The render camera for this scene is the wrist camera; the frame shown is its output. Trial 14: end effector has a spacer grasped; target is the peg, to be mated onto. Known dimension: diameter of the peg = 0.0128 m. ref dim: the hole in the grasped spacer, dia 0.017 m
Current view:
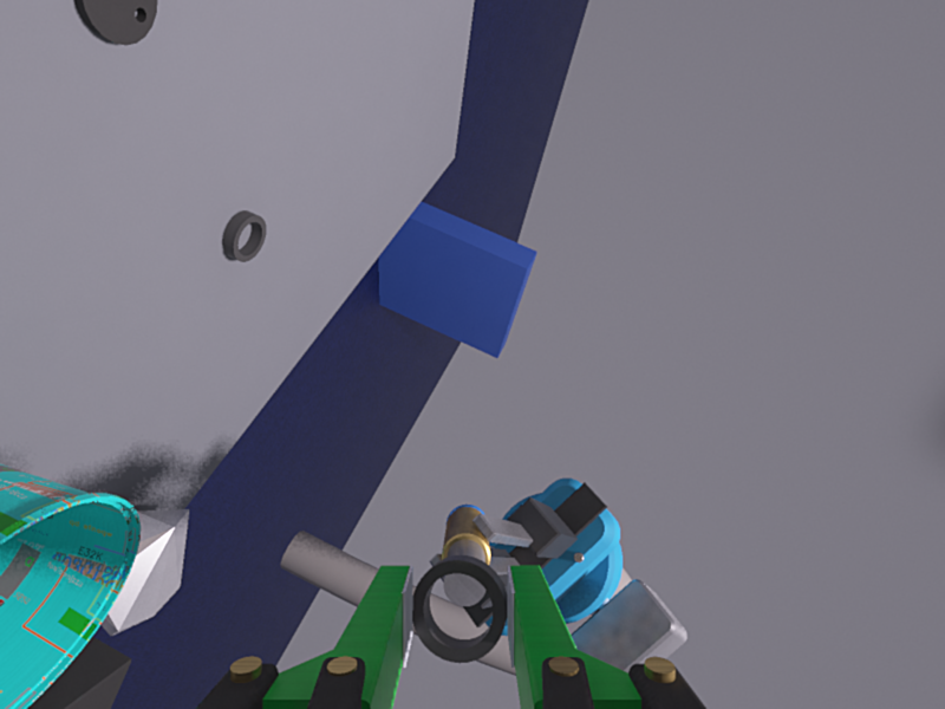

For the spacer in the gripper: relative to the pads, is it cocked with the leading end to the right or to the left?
Right
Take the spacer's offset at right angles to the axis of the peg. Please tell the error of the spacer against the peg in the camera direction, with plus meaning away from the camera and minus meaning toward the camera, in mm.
-5.7 mm
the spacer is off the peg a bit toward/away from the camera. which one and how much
toward, 5.7 mm
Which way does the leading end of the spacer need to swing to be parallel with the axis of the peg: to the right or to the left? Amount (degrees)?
Left, 10.0°
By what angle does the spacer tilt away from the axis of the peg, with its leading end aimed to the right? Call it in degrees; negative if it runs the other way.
10.0
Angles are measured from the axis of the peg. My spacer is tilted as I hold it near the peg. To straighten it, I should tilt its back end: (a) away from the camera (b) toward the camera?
a
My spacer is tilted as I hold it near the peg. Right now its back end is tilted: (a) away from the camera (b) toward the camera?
b
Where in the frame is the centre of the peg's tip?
(464, 584)
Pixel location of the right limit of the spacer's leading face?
(508, 607)
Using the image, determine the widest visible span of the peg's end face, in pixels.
43 px
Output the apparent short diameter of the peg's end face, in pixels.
43 px
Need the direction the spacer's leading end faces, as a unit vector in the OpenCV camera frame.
[0.17, 0.16, 0.97]
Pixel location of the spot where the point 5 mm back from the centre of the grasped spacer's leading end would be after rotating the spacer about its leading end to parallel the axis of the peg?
(462, 612)
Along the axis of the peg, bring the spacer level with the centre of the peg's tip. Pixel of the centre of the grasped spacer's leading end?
(464, 565)
